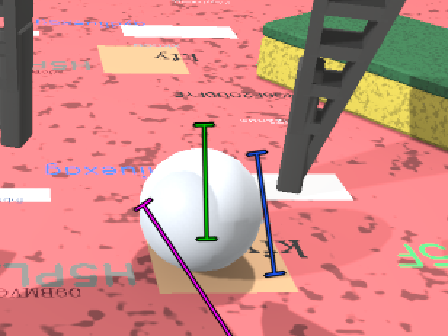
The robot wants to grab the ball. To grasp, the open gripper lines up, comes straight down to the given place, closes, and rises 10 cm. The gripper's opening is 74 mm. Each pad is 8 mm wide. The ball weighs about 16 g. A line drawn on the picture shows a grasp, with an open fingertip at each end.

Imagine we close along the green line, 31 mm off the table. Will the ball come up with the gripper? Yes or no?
No
